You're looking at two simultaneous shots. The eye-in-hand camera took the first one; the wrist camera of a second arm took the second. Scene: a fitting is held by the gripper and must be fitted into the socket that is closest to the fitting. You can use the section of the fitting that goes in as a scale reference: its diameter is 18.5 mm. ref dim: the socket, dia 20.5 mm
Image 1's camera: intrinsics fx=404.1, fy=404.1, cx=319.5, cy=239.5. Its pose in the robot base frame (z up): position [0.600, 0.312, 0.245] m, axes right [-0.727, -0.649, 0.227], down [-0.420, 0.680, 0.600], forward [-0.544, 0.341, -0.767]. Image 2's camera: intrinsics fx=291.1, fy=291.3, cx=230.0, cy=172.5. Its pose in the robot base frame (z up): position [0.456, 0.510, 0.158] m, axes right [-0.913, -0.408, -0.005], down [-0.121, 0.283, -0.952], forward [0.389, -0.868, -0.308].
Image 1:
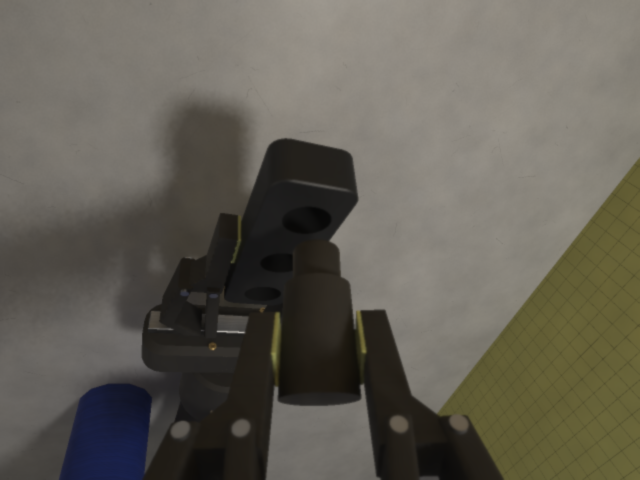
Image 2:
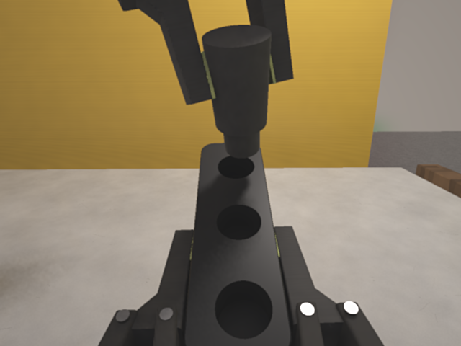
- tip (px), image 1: [316, 250]
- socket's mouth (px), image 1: [306, 220]
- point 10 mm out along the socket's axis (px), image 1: [308, 242]
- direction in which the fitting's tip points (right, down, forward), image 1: [-0.02, -0.86, 0.50]
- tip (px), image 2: [242, 147]
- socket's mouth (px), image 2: [236, 166]
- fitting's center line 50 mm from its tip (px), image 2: [237, 50]
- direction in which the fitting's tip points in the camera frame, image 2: [0.07, 0.74, 0.67]
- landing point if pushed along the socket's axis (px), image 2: [242, 166]
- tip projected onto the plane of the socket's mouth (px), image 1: [314, 223]
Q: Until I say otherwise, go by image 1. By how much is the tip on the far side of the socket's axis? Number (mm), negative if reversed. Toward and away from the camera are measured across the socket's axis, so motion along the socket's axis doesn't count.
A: 2
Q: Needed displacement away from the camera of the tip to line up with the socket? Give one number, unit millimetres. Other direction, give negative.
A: -2
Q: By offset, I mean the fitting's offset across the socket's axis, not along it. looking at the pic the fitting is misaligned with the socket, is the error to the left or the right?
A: to the right
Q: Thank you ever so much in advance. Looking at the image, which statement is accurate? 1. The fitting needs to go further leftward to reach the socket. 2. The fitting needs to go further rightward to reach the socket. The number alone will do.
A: 1
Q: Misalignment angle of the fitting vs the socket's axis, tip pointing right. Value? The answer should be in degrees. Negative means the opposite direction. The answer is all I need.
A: 3
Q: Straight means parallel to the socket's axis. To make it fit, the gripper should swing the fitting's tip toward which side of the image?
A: Left
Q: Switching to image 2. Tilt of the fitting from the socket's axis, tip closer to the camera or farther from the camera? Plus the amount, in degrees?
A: farther, 1°
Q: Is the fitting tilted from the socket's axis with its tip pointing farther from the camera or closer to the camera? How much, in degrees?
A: farther, 1°
